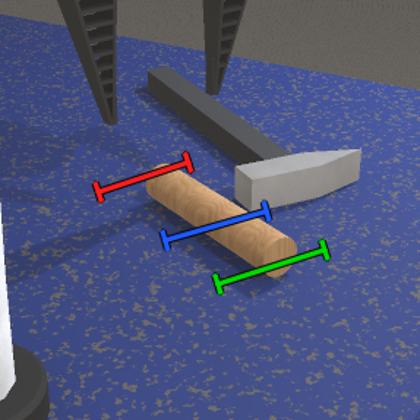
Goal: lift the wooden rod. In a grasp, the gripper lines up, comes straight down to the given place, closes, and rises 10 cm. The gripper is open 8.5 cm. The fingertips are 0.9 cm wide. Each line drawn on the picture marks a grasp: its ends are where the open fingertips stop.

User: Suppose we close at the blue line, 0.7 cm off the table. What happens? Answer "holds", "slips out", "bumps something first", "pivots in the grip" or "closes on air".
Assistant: holds
